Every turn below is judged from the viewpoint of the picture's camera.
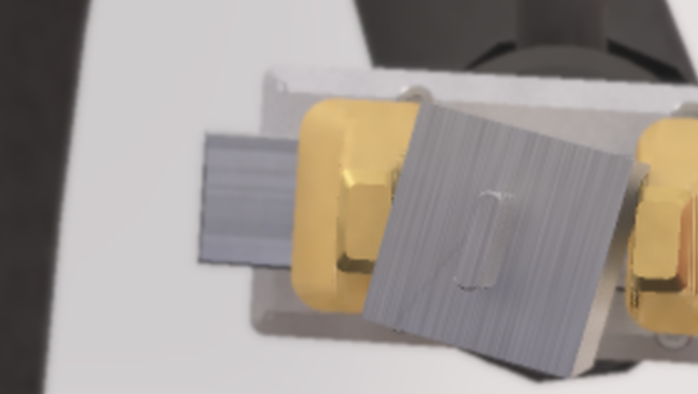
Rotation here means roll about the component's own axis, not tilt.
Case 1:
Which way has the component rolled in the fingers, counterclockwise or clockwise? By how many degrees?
clockwise, 12 deg
